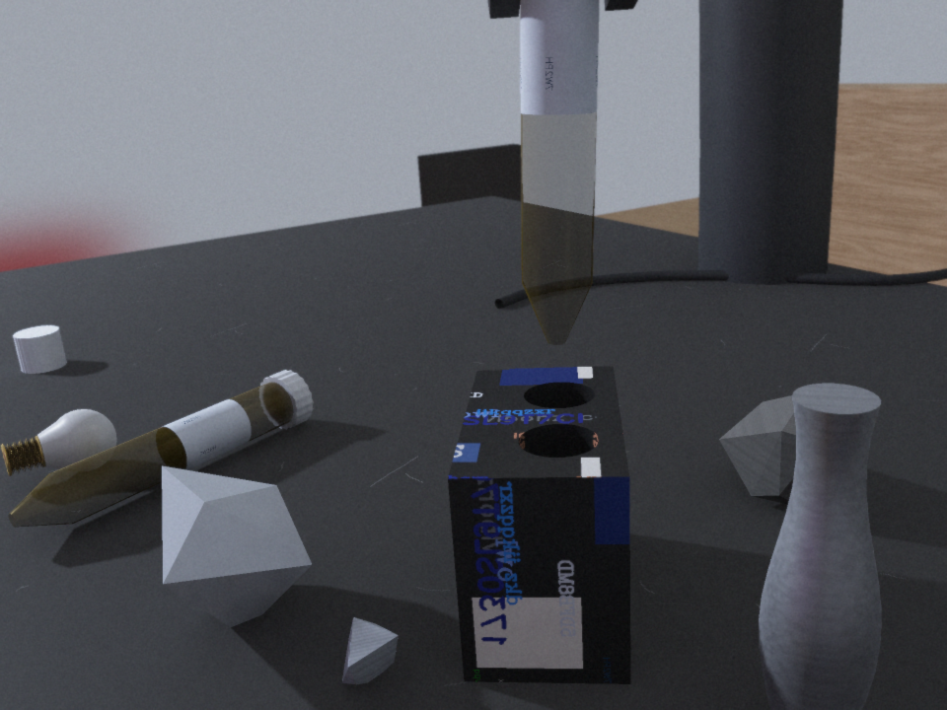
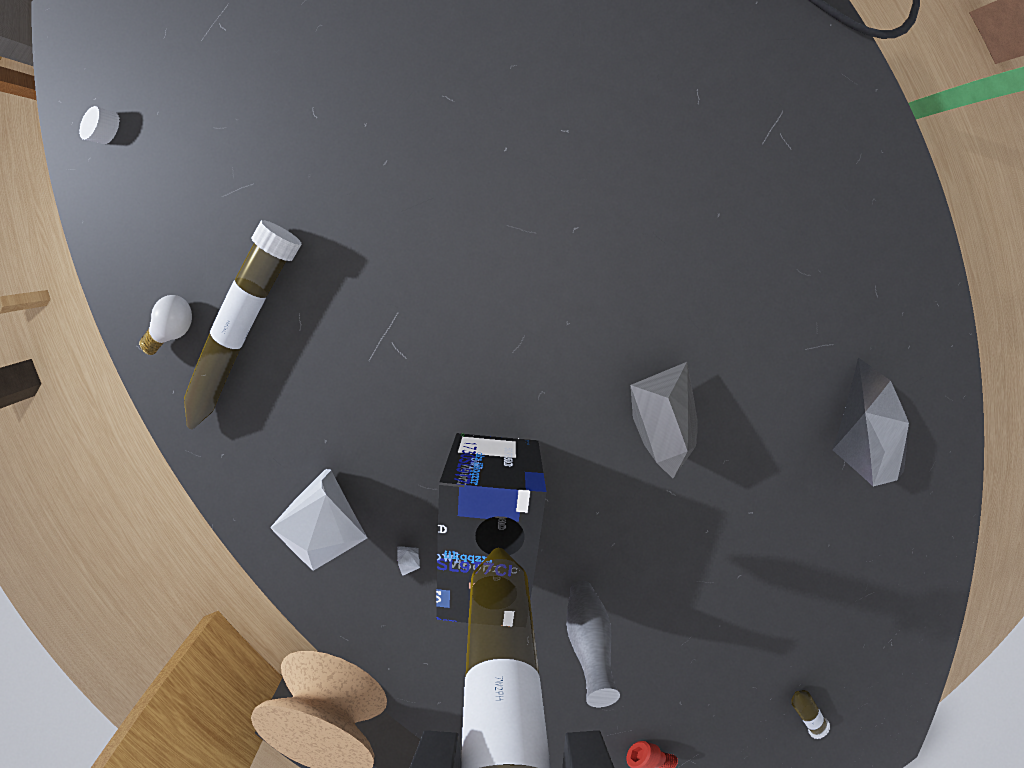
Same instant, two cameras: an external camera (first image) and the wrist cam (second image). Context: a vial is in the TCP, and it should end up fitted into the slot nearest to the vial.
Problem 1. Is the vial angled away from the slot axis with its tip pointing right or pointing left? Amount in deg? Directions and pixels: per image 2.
2.3 degrees left

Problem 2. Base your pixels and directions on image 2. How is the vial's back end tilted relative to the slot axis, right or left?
right

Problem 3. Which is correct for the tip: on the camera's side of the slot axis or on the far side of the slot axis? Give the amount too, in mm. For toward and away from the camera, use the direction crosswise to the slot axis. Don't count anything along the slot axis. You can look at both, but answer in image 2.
2.2 mm to the camera's side

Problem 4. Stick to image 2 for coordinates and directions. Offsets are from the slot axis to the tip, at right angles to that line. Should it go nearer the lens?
No

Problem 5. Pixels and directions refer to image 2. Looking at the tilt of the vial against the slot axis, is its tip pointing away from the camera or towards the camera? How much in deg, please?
0.2 degrees away
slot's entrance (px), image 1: (559, 394)
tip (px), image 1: (556, 342)
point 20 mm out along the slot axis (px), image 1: (556, 319)
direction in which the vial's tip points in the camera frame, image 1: [0.02, 0.95, 0.32]
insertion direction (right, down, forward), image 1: [0.06, 0.94, 0.32]
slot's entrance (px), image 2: (499, 537)
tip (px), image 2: (498, 552)
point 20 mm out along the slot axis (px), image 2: (498, 569)
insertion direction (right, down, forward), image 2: [0.00, -0.23, 0.97]
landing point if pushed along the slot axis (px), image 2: (499, 532)
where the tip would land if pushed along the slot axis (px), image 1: (558, 391)
